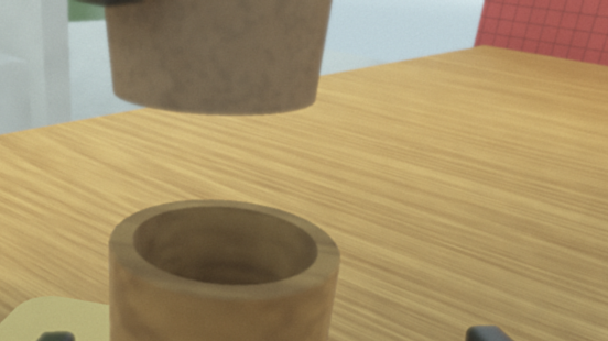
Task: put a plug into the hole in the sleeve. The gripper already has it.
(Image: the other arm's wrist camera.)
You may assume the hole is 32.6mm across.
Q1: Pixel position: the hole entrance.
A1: [225, 241]
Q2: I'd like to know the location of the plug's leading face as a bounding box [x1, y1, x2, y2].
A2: [113, 76, 315, 115]
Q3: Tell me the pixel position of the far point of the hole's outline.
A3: [227, 206]
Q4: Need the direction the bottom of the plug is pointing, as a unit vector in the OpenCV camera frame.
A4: [-0.05, 0.90, 0.43]
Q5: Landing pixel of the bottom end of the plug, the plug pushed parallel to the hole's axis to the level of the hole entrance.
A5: [205, 251]
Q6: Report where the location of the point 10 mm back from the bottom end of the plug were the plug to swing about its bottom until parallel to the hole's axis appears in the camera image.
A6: [219, 23]
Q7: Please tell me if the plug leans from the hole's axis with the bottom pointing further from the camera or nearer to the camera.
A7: nearer
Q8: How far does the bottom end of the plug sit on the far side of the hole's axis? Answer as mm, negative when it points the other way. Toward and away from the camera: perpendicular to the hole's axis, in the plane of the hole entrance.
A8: -5.0
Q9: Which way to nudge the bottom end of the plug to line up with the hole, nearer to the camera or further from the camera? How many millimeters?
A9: 5.0 mm further
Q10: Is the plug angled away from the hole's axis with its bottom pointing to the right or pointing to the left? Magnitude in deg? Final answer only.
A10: 2° right
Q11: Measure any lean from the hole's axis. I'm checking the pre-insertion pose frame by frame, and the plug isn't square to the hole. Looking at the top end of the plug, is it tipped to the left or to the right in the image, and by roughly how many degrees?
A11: To the left, about 2°
